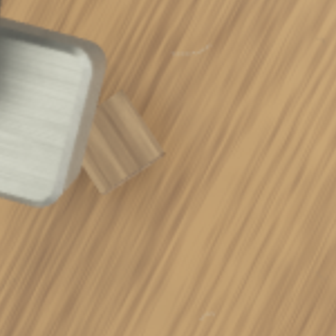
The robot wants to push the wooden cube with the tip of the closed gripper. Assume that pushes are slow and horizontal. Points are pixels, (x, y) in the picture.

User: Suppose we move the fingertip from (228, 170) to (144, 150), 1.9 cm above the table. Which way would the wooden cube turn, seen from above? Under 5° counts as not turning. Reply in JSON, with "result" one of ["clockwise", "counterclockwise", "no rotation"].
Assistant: {"result": "no rotation"}

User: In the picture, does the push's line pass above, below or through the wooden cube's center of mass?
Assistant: Through it

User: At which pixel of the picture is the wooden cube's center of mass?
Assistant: (113, 143)
